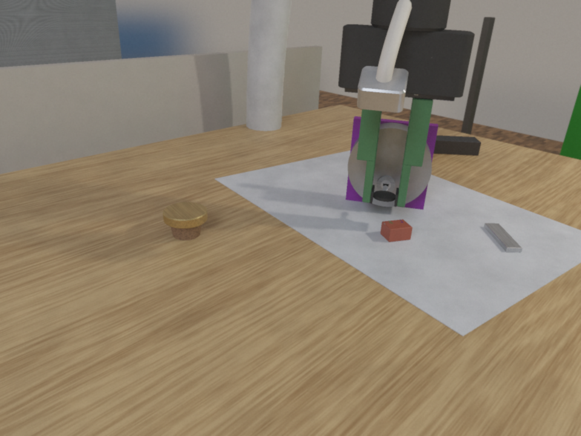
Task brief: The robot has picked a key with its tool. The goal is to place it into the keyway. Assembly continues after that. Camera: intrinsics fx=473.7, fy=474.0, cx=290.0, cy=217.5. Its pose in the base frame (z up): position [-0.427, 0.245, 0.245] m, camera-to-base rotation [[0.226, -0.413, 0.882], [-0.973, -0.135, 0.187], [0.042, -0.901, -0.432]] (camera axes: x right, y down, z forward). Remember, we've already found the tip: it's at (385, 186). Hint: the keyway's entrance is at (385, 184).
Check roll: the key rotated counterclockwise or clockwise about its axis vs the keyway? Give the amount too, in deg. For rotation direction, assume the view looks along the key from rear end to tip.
Unclear from this view: probably between 40° clockwise and 9° counterclockwise. A closer look or another angle would help.

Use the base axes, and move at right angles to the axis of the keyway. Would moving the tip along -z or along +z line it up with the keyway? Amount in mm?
0.0 mm

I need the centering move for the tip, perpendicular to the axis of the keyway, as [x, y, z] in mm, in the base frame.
[0.0, 0.0, 0.0]

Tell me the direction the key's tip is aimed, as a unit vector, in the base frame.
[1.00, 0.00, 0.00]

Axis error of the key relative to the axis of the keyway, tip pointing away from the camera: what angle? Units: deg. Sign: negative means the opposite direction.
0

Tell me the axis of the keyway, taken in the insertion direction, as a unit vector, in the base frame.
[1.00, 0.00, 0.00]

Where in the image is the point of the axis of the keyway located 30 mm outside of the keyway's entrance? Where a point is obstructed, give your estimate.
(384, 194)

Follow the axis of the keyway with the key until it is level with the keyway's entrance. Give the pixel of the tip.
(385, 184)

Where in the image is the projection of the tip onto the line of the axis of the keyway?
(385, 186)
